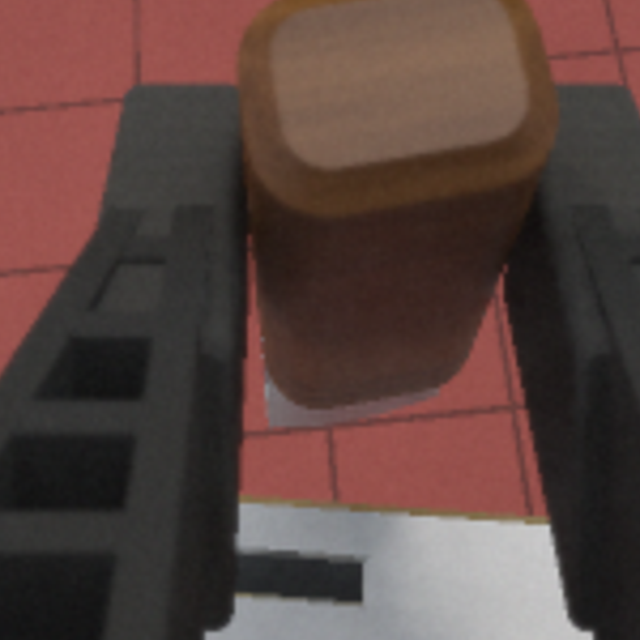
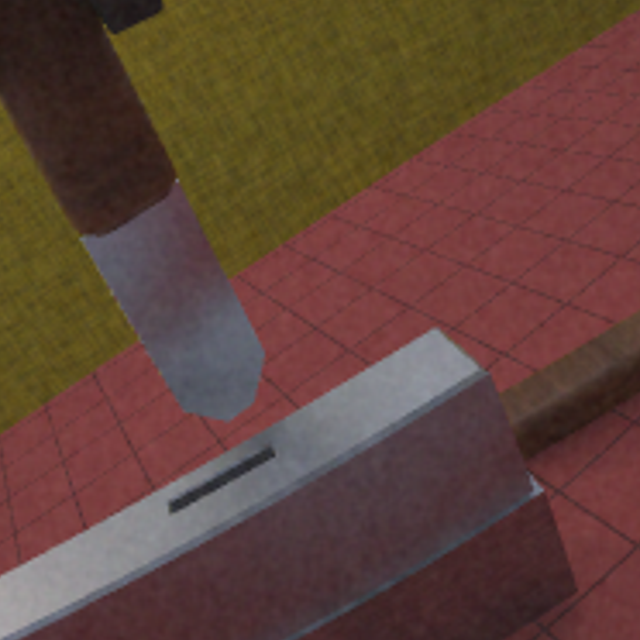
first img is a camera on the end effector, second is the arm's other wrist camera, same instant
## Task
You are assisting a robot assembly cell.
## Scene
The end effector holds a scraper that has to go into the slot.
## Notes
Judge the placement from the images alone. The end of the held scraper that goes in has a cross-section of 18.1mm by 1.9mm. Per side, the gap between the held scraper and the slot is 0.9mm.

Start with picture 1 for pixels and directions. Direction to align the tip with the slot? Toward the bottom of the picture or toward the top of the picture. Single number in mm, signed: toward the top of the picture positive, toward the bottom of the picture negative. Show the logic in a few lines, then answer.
Tip at (350, 415), slot at (267, 574)
Gap along the axis ≈ 0.3 mm
Pushed straight in, it lands at (350, 416)
Its miss has a component of 156.4 px toward the top of the picture
Scale that way ≈ 10.26 px/mm
Offset = 156.4 / 10.26 = 15.2 mm
=> -15.2
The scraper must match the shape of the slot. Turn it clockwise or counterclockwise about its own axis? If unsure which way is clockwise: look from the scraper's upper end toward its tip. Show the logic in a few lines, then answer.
Across its tip, its midline runs from (323, 420) to (377, 410)
Matched to the slot, that would run from (322, 413) to (377, 418)
So it's rolled about 14° counterclockwise
=> Clockwise
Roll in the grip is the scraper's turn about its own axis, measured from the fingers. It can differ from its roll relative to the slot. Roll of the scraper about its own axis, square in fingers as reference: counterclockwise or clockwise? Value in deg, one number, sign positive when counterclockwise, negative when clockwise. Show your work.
Across its tip, its midline runs from (323, 420) to (377, 410)
Square in the fingers, that would run from (322, 415) to (377, 415)
So it's rolled about 10° counterclockwise
=> 10
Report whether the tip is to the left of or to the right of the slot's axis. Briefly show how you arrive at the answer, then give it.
Tip at (350, 415), slot at (267, 574)
Gap along the axis ≈ 0.3 mm
Pushed straight in, it lands at (350, 416)
Its miss has a component of 83.6 px right
Scale that way ≈ 9.32 px/mm
Offset = 83.6 / 9.32 = 9.0 mm
=> Right
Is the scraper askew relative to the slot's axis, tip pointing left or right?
Left
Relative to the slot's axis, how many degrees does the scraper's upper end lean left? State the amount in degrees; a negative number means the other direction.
-3
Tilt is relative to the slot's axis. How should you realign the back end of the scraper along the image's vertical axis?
Tilt it up
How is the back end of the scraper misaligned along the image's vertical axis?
Tilted down
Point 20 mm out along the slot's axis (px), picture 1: (254, 525)
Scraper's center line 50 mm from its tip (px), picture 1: (365, 309)
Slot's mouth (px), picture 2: (220, 478)
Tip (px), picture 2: (240, 411)
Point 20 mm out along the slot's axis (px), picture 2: (160, 391)
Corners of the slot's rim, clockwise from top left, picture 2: (169, 500), (268, 444), (274, 455), (172, 512)
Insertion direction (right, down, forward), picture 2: [0.46, 0.79, 0.41]
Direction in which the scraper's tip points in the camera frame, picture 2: [0.39, 0.77, 0.50]
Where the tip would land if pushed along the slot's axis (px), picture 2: (240, 412)
